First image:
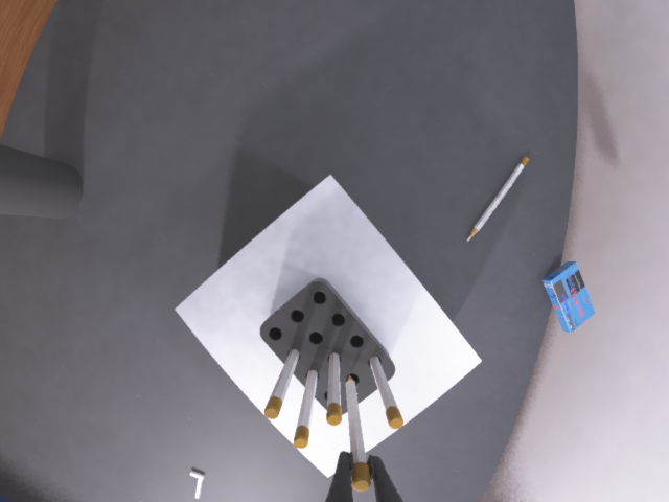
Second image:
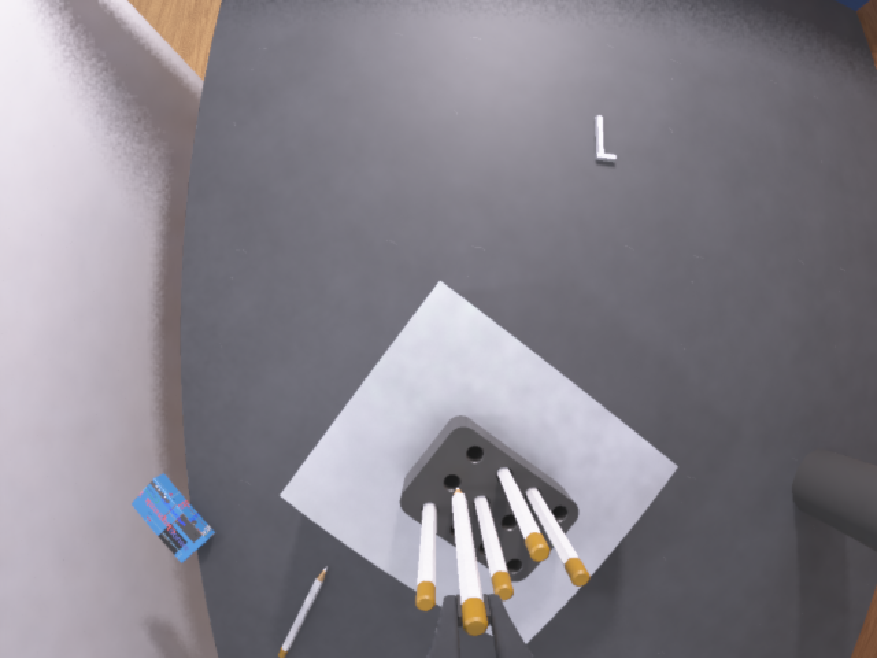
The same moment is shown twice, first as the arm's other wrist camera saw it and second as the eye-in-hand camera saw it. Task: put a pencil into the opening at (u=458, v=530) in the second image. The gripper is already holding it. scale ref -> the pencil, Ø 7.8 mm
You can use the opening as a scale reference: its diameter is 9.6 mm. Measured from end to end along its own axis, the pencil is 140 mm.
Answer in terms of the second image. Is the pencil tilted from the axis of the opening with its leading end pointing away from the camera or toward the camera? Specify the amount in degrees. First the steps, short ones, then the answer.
Leading end at (457, 488)
50 mm back along its center line: (461, 521)
If it were straight, that would be at (461, 521)
The difference has a component of 0.1 px toward the camera
At about 1.87 px/mm, that's 0.1 / 1.87 = 0.1 mm
Its back end leans asin(0.1 / 50) = 0° that way
Final answer: 0°

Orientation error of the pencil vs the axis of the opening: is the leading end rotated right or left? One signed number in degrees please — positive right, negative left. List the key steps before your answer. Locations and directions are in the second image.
Leading end at (457, 488)
50 mm back along its center line: (461, 521)
If it were straight, that would be at (461, 521)
The difference has a component of 0.2 px right
At about 2.09 px/mm, that's 0.2 / 2.09 = 0.1 mm
Its back end leans asin(0.1 / 50) = 0° that way
Final answer: 0

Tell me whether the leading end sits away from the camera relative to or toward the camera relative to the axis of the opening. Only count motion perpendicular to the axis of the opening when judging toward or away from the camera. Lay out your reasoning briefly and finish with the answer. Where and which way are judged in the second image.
The second image: leading end at (457, 488), opening at (458, 530)
The first image: leading end at (349, 376), opening at (356, 341)
Let g be the gap along the axis, d the offset away from the second image's camera, and s the offset to the right in the second image
s ≈ 2.0 mm
In the second image it looks -24.5 mm out along the axis: 0.41 g + 0.91 d - 0.01 s = -24.5
In the first image it looks 24.9 mm out along the axis: 0.25 g - 0.91 d - 0.33 s = 24.9
Solving: g = 1.6 mm, d = -27.6 mm
Final answer: Toward

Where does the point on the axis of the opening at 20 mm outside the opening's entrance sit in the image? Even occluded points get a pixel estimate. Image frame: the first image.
(358, 348)

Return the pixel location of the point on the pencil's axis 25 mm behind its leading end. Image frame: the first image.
(350, 388)

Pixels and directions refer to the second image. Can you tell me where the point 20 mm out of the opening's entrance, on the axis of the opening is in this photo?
(460, 544)

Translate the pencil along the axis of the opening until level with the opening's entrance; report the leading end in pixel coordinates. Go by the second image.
(457, 487)

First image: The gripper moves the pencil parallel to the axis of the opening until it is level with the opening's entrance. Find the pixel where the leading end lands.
(349, 375)

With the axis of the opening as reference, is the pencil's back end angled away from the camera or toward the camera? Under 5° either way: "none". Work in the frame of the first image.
none
